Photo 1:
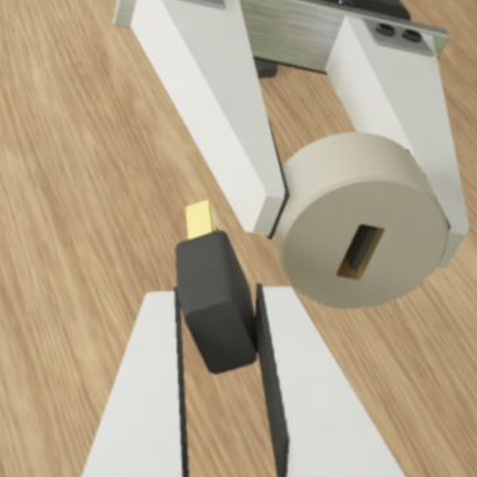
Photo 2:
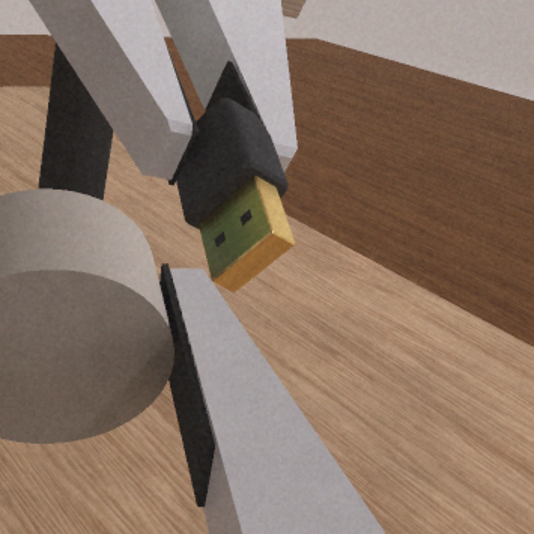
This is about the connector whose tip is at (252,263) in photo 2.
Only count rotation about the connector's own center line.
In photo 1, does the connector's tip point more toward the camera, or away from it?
away

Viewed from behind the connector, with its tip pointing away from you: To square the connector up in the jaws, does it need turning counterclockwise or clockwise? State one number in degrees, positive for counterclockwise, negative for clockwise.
-18.6
